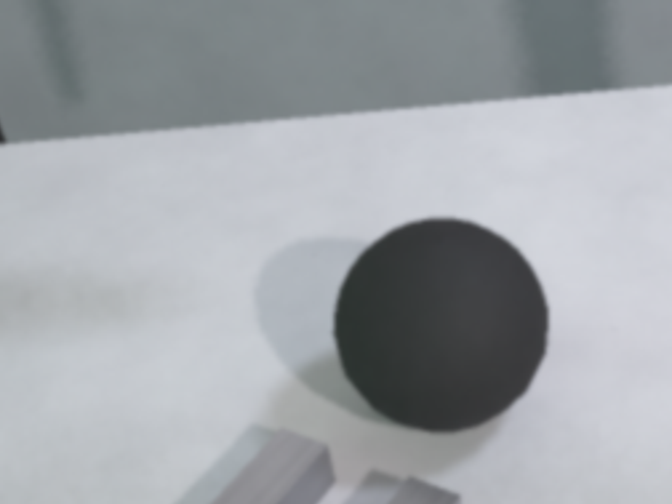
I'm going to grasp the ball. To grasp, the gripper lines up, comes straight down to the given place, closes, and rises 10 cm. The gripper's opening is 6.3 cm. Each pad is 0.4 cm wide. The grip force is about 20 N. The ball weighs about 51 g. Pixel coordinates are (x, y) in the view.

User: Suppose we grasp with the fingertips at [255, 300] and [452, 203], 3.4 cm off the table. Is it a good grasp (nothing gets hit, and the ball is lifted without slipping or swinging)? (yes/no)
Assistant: no
